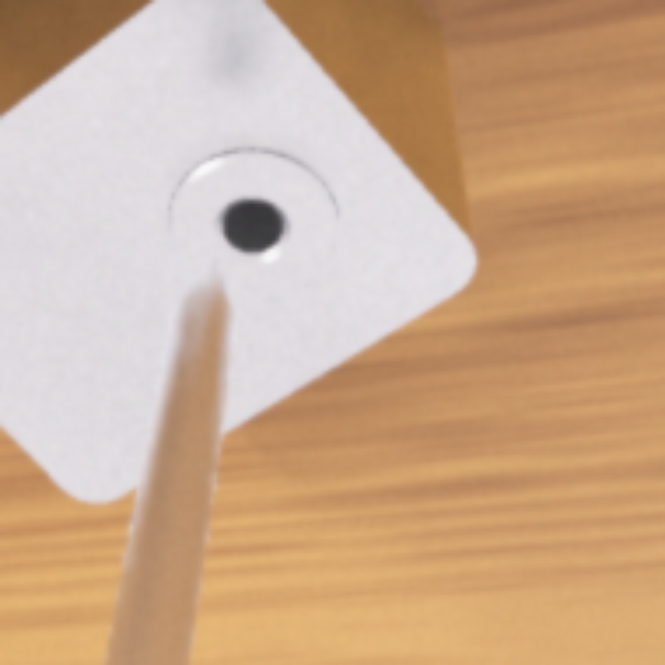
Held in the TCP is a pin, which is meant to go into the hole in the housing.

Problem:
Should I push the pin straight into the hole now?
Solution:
No. Tilt the pin's back end 8° closer to the camera, pivoting on its leading end. Move the pin 2 mm right and 5 mm farther from the camera. Then push it straight in.
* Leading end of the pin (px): [213, 260]
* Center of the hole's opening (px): [252, 231]
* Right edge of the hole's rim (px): [283, 234]
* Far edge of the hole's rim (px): [249, 257]
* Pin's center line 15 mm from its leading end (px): [187, 418]
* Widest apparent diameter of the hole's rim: 63 px
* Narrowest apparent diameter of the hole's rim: 54 px
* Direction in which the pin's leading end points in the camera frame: [0.21, -0.57, 0.80]
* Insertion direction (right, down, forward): [0.18, -0.45, 0.88]
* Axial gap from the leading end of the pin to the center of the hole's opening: 13 mm
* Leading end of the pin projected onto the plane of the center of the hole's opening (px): [225, 169]
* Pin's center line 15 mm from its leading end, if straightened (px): [197, 389]
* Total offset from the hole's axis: 5 mm
